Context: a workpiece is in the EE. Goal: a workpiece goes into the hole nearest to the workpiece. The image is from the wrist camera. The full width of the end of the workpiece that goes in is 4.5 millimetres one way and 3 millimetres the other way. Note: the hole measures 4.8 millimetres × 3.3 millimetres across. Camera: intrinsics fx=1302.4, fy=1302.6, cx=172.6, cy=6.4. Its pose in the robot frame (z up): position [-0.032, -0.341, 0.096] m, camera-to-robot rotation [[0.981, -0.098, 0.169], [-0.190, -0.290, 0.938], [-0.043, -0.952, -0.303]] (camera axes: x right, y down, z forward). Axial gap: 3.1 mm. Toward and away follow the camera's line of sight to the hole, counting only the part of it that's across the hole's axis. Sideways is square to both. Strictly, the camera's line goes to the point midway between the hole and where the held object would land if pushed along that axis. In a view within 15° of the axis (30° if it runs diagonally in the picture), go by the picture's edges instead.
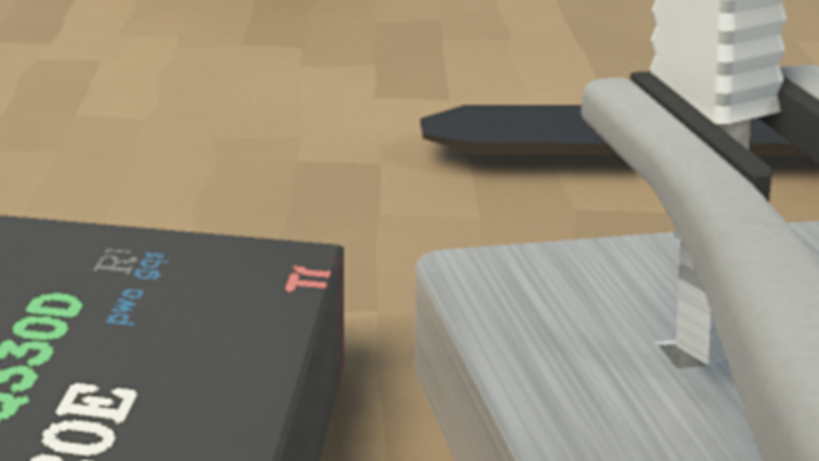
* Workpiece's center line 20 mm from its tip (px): [710, 172]
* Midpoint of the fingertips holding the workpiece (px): [694, 87]
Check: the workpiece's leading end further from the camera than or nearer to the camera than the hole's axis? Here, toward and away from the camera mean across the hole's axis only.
Nearer
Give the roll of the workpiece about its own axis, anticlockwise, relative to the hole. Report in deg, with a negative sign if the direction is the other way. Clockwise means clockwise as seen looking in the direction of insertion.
+19
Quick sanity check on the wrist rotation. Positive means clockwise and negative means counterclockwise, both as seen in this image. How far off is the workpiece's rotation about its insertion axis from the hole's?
-19°
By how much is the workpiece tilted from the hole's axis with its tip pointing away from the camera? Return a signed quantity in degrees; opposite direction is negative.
-3
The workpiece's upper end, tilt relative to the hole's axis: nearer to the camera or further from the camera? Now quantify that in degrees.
3° further
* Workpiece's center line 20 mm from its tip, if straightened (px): [719, 177]
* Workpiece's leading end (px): [703, 351]
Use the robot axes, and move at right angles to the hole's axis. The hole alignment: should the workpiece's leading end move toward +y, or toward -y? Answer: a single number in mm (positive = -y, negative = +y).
-4.5
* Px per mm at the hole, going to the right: 10.0
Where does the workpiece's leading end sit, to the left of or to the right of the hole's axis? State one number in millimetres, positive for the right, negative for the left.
+2.0
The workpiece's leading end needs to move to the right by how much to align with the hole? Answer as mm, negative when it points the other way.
-2.0
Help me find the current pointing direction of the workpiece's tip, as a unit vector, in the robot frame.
[0.01, -0.06, -1.00]
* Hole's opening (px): [682, 353]
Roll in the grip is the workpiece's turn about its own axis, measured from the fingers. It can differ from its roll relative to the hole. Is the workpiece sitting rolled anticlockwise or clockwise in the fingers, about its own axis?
Anticlockwise
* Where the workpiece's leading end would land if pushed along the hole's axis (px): [700, 377]
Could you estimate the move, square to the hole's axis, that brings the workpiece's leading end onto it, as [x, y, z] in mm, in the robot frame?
[0.6, 4.5, 0.0]
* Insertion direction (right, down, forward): [0.04, 0.95, 0.30]
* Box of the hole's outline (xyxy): [658, 340, 707, 367]
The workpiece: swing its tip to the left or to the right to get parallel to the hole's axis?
Left
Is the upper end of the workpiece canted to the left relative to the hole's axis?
Yes
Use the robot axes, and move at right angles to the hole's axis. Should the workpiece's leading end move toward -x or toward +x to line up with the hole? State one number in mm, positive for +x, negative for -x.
+0.6
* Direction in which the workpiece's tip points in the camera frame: [0.06, 0.97, 0.25]
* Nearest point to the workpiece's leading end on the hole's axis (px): [684, 328]
